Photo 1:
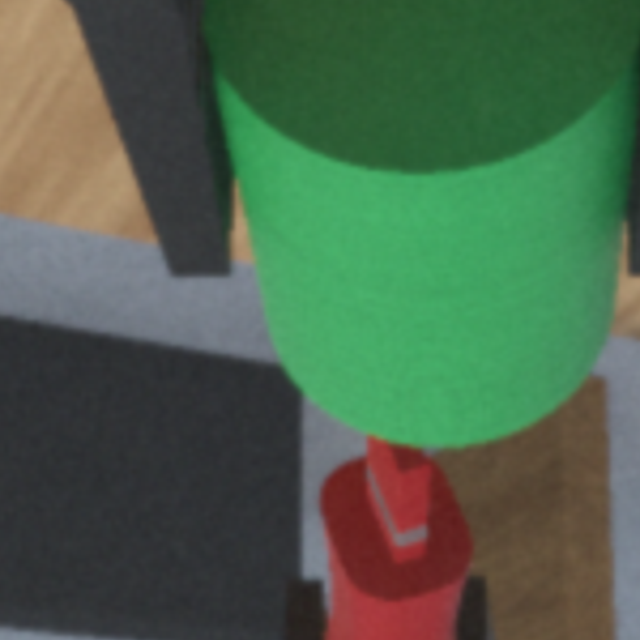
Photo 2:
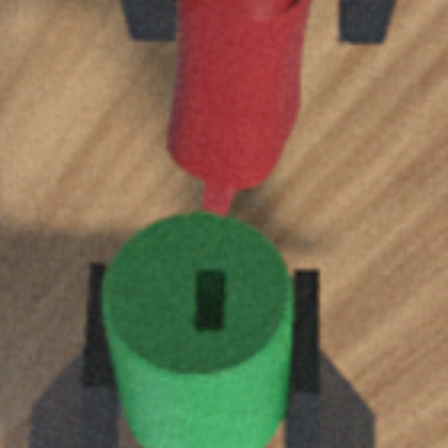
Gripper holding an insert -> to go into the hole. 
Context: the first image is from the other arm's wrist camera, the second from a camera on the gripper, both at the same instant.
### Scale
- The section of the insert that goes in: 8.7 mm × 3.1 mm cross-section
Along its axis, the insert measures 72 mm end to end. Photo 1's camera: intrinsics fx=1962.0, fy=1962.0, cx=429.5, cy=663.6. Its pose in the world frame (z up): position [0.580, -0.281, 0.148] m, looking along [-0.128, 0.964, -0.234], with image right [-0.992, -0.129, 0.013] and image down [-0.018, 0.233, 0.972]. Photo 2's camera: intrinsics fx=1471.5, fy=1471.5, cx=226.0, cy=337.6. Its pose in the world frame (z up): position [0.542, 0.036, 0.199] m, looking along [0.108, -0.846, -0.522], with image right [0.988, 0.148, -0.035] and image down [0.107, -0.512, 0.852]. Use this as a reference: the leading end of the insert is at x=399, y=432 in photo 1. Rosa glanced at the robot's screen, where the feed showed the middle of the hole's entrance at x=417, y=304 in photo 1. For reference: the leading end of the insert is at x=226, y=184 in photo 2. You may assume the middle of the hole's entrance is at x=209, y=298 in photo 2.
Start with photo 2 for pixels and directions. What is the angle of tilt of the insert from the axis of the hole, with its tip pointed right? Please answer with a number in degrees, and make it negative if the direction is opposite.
-3
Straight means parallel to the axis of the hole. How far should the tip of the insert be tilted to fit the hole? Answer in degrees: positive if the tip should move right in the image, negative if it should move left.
+3°
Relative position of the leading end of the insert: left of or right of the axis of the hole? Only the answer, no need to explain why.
right
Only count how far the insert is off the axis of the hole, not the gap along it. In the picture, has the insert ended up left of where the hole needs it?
No
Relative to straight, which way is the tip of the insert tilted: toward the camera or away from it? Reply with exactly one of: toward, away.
away
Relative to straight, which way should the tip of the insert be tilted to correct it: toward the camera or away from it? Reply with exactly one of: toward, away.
toward
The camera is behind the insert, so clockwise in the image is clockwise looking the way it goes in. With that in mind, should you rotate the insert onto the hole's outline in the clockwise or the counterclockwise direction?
Rotate it in the counterclockwise direction.
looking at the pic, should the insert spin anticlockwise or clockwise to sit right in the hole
anticlockwise
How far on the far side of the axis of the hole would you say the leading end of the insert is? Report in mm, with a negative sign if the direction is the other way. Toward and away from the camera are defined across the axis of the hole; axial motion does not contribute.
2
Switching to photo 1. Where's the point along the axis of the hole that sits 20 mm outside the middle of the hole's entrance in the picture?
x=425, y=421
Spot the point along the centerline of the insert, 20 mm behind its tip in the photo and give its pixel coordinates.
x=395, y=537
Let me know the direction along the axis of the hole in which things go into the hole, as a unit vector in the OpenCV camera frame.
[-0.03, -0.34, -0.94]
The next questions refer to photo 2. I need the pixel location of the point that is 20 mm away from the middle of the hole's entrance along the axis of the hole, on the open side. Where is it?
x=205, y=230
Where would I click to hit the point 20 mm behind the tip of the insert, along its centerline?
x=234, y=108
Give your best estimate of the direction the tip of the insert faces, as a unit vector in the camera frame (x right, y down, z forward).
[-0.05, 0.34, 0.94]
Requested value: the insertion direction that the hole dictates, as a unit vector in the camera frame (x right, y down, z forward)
[0.02, 0.42, 0.91]
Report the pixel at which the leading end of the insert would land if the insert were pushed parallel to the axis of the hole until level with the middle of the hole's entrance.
x=229, y=283
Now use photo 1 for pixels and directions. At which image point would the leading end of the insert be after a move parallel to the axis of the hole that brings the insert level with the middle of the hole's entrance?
x=383, y=276
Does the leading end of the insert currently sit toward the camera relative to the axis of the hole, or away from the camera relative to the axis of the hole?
away
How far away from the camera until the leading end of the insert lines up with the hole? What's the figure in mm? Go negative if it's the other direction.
-3
